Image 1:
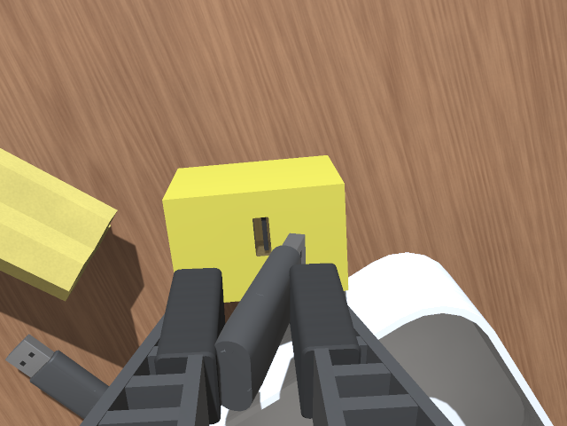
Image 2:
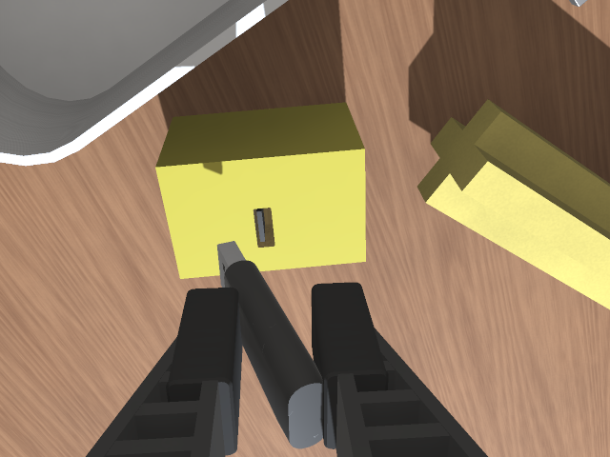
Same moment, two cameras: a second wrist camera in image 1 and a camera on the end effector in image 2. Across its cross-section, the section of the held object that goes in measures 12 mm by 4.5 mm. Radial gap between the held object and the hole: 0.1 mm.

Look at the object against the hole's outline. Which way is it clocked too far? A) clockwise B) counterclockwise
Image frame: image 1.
A
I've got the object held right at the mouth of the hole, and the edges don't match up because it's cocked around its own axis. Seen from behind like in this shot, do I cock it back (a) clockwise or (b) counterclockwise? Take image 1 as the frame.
b
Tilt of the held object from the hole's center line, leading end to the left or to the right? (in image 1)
right
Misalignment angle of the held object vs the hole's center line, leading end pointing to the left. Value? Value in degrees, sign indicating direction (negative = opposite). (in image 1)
-18
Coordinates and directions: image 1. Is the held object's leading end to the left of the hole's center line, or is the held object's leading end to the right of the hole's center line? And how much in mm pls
right, 9.2 mm
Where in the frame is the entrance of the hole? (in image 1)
[262, 237]
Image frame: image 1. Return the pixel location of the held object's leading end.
[297, 253]
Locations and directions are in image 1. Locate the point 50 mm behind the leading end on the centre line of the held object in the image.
[236, 369]
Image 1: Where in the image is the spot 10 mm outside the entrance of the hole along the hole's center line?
[263, 250]
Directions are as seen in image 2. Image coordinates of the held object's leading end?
[227, 262]
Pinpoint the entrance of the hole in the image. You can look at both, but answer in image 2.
[264, 228]
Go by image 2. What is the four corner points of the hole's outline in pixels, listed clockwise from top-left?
[252, 209], [271, 207], [275, 246], [257, 247]
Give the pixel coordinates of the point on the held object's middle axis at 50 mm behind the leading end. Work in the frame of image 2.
[303, 407]
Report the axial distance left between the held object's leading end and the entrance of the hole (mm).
14.5 mm
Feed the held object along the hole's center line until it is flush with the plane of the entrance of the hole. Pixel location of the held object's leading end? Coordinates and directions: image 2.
[229, 231]
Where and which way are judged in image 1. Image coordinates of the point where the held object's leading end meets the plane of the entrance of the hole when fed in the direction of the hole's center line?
[293, 233]
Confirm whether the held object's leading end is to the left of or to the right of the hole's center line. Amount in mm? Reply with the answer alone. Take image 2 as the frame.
left, 9.1 mm
